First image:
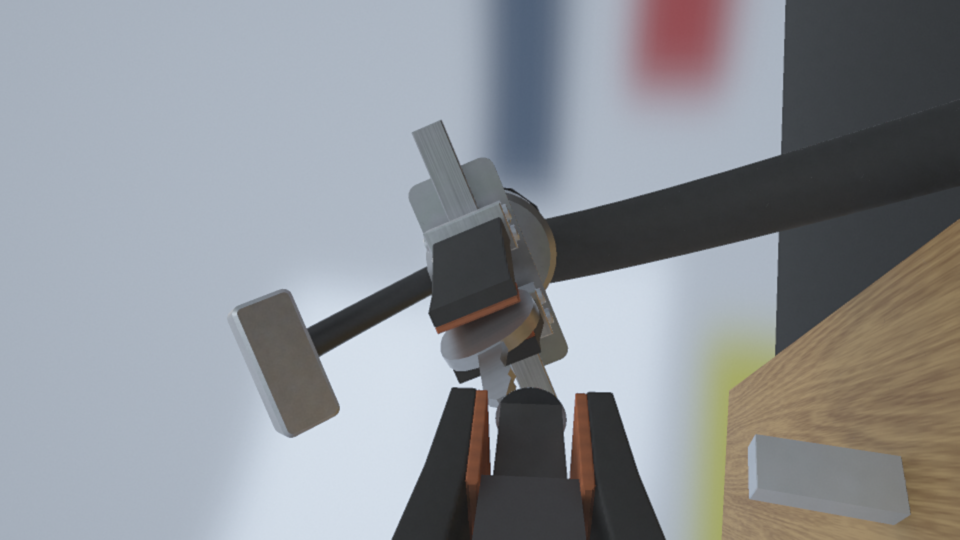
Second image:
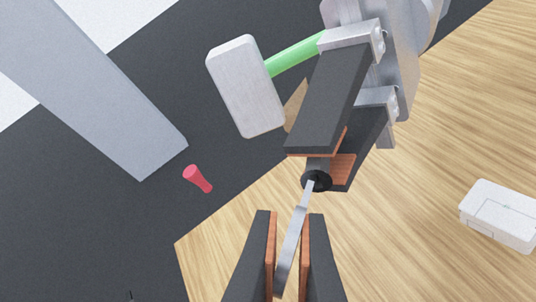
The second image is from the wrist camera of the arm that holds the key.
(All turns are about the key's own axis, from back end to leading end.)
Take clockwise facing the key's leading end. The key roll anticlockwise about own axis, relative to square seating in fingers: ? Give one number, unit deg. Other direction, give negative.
7
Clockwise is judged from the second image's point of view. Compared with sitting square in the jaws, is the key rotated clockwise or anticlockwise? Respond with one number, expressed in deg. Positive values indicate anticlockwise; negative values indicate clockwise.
-7
